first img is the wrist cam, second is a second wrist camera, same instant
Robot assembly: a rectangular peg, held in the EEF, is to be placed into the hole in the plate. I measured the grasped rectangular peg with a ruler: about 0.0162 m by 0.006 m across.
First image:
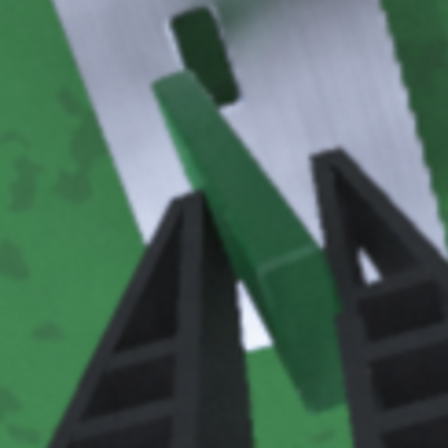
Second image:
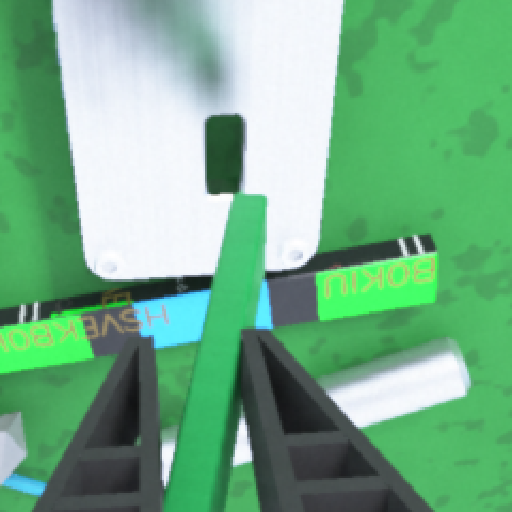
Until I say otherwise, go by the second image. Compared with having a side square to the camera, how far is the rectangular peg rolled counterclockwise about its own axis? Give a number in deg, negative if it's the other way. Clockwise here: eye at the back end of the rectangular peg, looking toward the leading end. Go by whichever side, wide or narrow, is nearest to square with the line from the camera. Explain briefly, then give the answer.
Across its leading end, its midline runs from (235, 231) to (263, 232)
Square to the camera, that would run from (235, 229) to (263, 234)
So it's rolled about 9° counterclockwise
=> 9
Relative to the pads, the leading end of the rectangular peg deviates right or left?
Right
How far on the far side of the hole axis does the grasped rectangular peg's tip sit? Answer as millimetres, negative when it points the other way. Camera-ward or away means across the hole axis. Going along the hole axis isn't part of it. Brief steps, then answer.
The second image: leading end at (249, 232), hole at (224, 158)
The first image: leading end at (187, 124), hole at (205, 60)
Let g be the gap along the axis, d the offset away from the second image's camera, and s the offset to the right in the second image
s ≈ 2.1 mm
In the second image it looks 13.1 mm out along the axis: 0.52 g + 0.85 d - 0.01 s = 13.1
In the first image it looks 9.5 mm out along the axis: 0.27 g - 0.77 d + 0.58 s = 9.5
Solving: g = 27.2 mm, d = -1.2 mm
=> -1.2
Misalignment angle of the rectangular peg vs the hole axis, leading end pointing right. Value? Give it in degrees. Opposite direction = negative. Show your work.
Leading end at (249, 232)
50 mm back along its center line: (208, 440)
If it were straight, that would be at (290, 445)
The difference has a component of 78.9 px left
At about 7.34 px/mm, that's 78.9 / 7.34 = 10.7 mm
Its back end leans asin(10.7 / 50) = 12° that way, so its leading end points right
=> 12
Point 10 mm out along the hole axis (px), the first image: (202, 77)
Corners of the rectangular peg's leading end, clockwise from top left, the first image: (153, 83), (186, 71), (221, 164), (189, 176)
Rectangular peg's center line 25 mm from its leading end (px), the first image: (219, 176)
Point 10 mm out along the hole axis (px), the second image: (229, 186)
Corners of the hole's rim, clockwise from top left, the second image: (204, 118), (244, 115), (242, 195), (205, 198)
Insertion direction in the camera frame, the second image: [-0.02, -0.72, 0.69]
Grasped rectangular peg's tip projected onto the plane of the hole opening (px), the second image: (233, 150)
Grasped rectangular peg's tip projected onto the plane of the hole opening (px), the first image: (197, 72)
